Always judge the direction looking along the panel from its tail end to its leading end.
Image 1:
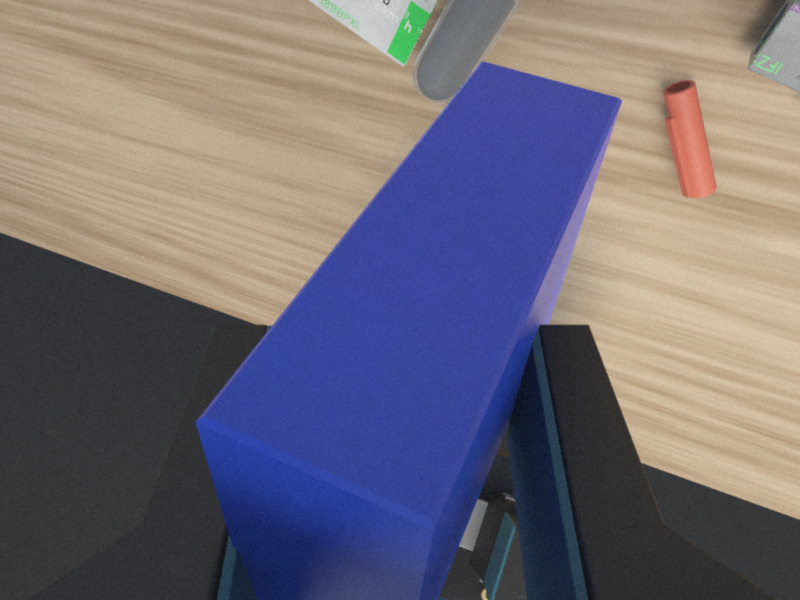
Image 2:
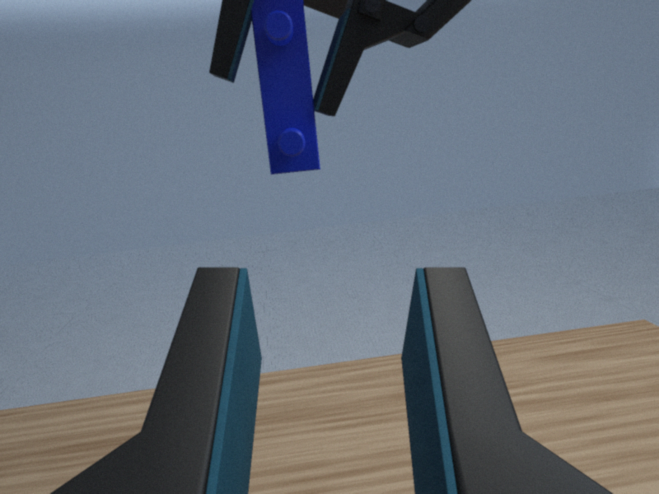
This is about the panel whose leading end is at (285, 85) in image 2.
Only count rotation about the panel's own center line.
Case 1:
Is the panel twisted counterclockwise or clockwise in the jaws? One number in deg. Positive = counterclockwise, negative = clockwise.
-24
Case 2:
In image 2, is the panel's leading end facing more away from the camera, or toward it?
toward
